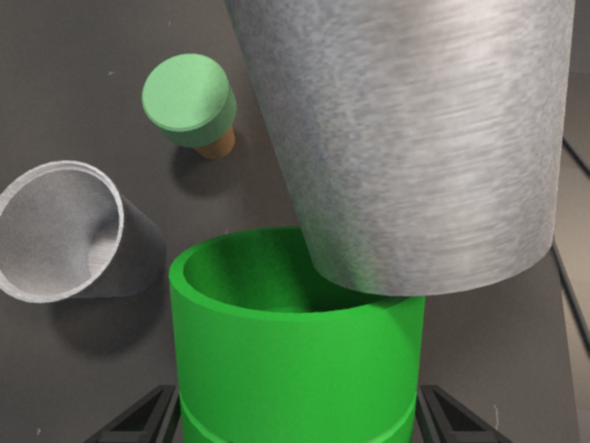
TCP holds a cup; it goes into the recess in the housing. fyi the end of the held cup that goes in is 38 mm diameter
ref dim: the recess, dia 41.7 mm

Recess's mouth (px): (297, 259)
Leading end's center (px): (420, 236)
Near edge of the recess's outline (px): (274, 312)
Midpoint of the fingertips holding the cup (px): (380, 7)
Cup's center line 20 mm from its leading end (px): (404, 119)
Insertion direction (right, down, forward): [0.00, 0.97, 0.25]
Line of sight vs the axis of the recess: 69°
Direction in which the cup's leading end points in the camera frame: [0.22, 0.93, 0.30]
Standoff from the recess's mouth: 6.1 mm
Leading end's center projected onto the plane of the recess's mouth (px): (417, 270)
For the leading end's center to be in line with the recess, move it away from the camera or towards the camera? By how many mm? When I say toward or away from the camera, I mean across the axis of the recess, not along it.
2.1 mm away
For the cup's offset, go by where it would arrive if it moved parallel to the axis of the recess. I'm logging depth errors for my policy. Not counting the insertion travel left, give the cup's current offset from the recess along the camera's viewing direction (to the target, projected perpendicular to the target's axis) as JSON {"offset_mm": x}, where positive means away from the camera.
{"offset_mm": -2.1}
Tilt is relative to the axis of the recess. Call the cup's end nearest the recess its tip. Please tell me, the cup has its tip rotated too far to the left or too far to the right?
Too far to the right.
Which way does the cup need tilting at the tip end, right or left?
Left
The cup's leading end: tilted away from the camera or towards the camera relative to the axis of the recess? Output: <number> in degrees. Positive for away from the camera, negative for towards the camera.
5
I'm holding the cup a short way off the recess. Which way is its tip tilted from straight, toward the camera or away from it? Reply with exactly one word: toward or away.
away
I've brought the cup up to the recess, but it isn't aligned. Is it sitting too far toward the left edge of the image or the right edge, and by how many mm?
The right edge, 21.5 mm
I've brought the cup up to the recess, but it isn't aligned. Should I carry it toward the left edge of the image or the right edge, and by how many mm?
The left edge, 21.5 mm
